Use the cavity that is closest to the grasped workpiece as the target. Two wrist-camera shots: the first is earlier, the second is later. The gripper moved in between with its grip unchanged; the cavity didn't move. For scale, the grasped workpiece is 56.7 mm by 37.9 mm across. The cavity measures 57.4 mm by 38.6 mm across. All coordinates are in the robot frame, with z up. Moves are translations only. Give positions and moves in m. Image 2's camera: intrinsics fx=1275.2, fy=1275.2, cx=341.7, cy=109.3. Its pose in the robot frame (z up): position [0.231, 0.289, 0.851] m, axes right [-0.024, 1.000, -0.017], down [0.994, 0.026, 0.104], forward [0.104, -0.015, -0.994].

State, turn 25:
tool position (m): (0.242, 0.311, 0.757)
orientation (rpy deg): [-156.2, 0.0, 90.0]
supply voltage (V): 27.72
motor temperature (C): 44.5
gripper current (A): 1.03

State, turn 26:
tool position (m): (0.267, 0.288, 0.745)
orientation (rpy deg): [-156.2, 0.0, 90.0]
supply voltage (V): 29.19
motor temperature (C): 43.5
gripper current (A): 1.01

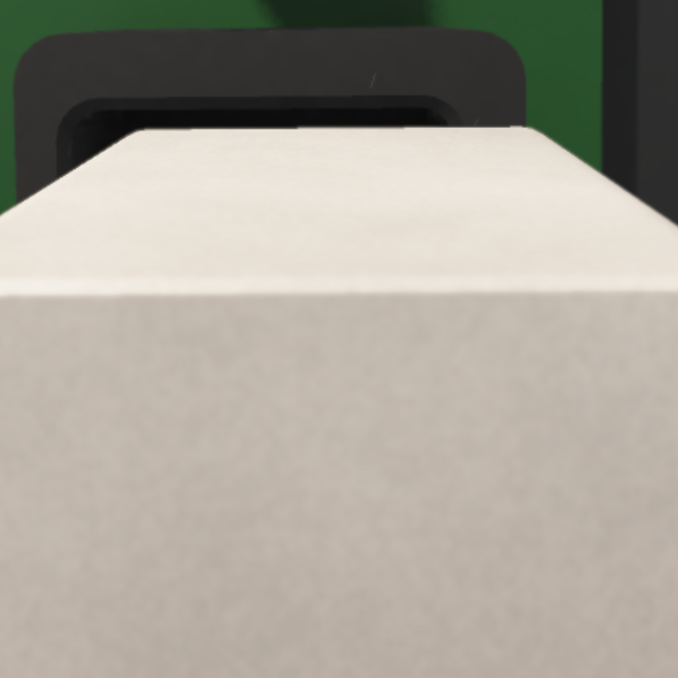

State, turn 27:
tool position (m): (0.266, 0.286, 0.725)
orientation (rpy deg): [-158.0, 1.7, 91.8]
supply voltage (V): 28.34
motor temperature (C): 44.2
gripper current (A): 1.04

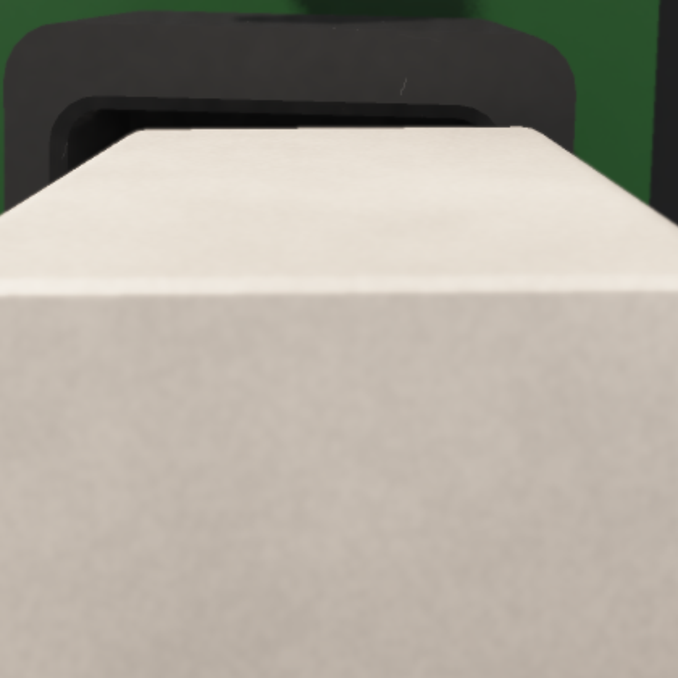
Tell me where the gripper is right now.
(0.266, 0.286, 0.725)
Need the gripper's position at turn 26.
(0.267, 0.288, 0.745)
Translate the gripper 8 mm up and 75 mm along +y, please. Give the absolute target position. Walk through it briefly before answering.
Now at (0.266, 0.286, 0.725)
Move by (0.000, 0.075, 0.008)
x: 0.266 + 0.000 = 0.266
y: 0.286 + 0.075 = 0.361
z: 0.725 + 0.008 = 0.733
Answer: (0.266, 0.361, 0.733)
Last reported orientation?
[-158.0, 1.7, 91.8]
